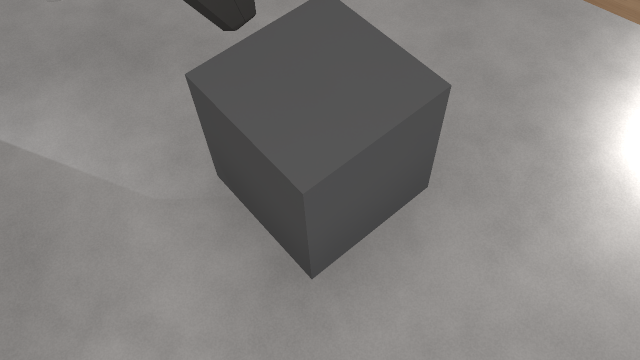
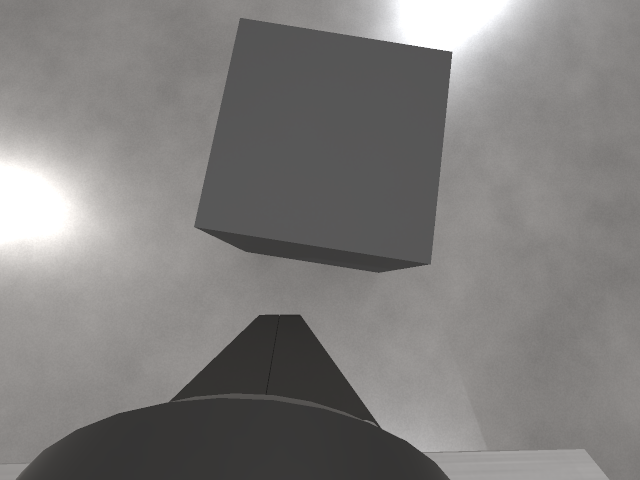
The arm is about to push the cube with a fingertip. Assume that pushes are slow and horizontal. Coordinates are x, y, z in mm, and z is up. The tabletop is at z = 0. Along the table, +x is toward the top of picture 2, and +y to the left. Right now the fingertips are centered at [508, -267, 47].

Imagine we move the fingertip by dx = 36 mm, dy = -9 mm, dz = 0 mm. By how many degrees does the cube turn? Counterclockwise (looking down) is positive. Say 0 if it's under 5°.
0
